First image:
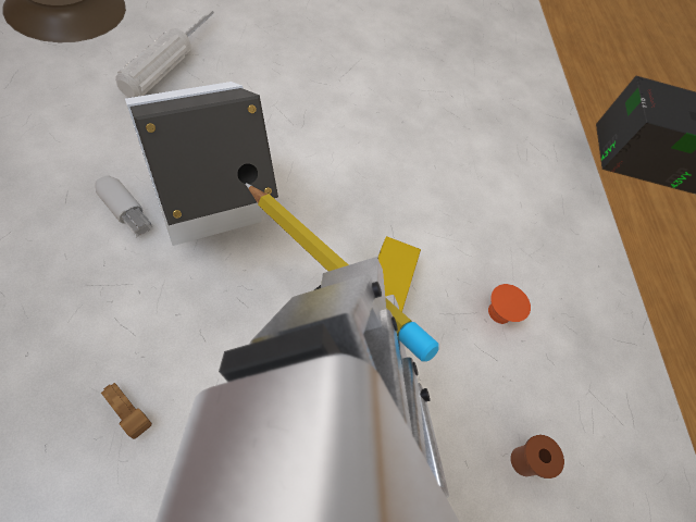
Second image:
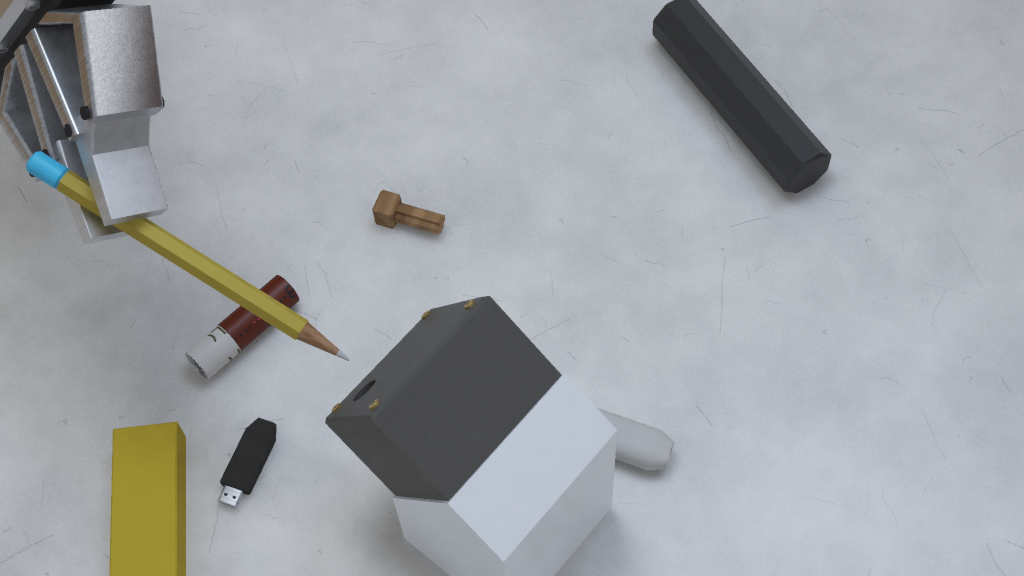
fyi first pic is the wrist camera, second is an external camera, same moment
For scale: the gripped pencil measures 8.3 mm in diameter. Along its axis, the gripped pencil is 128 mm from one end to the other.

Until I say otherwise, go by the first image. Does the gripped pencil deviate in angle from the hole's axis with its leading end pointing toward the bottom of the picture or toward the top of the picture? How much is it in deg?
up, 13°
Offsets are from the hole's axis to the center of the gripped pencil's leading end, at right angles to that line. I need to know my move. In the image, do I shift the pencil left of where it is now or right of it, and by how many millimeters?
Right of it, 4 mm
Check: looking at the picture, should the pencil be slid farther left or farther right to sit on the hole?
Farther right
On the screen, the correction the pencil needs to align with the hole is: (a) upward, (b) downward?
(a) upward
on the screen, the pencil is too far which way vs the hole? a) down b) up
a
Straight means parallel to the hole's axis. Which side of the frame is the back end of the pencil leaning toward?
Right
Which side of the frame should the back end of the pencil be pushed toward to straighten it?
Left
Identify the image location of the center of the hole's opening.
(247, 173)
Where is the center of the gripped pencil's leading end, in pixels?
(246, 183)
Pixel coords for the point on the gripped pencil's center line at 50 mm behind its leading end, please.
(301, 234)
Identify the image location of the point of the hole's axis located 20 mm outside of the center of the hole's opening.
(258, 184)
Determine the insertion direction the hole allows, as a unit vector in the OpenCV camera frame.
[-0.43, -0.40, 0.81]
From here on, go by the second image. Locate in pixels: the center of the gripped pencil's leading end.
(349, 360)
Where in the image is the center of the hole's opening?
(364, 390)
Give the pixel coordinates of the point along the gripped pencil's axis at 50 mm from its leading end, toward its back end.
(226, 282)
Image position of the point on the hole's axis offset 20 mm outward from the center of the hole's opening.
(324, 349)
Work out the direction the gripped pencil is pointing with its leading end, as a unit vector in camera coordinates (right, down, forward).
[0.84, 0.54, 0.04]
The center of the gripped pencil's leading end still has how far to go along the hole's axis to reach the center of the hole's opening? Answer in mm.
11 mm
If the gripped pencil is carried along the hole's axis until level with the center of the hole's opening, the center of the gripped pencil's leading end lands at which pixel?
(370, 382)
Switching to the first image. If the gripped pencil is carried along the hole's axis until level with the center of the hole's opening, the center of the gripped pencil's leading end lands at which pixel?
(240, 178)
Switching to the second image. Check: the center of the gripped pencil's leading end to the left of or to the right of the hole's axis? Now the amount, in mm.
right, 4 mm
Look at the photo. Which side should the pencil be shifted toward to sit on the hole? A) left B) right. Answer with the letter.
A
